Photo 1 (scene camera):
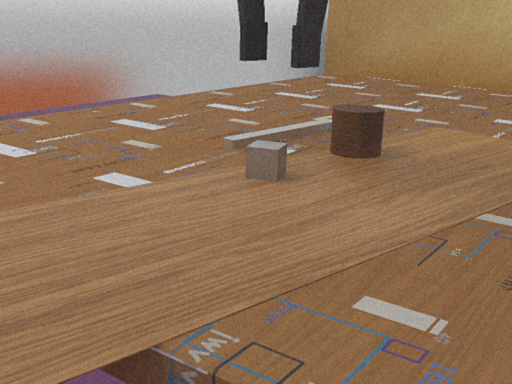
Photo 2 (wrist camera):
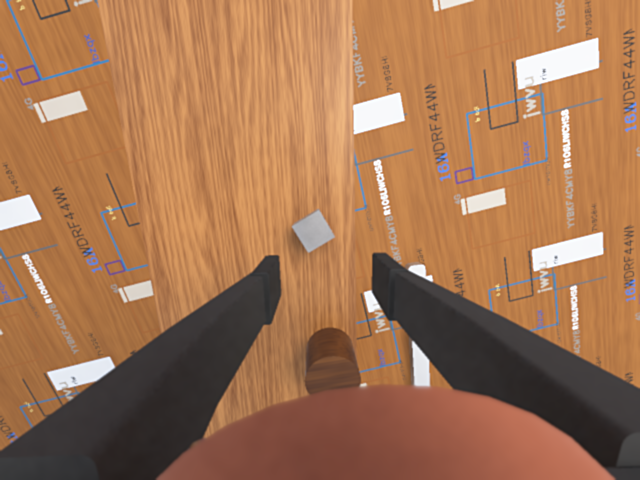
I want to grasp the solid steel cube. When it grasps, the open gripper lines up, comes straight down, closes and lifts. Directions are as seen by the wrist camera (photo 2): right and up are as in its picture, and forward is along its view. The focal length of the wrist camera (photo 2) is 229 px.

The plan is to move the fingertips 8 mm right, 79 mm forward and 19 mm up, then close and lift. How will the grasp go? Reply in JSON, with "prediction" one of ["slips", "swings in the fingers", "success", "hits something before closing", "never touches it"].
{"prediction": "hits something before closing"}
